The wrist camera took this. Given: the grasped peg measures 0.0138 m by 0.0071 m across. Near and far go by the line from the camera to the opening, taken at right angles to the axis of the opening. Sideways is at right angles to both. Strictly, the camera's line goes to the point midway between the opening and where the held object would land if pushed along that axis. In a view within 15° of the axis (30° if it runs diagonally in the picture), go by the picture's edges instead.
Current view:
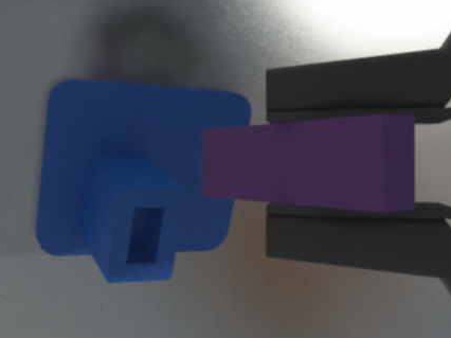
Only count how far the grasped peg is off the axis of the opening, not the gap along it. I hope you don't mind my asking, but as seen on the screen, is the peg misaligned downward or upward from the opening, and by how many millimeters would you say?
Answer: Upward, 22 mm

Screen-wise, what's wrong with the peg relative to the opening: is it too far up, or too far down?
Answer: It's too far up on the screen.

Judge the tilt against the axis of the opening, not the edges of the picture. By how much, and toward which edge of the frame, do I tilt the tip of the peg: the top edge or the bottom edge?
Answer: 20° toward the top edge

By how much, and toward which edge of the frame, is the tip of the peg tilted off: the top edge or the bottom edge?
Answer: 20° toward the bottom edge
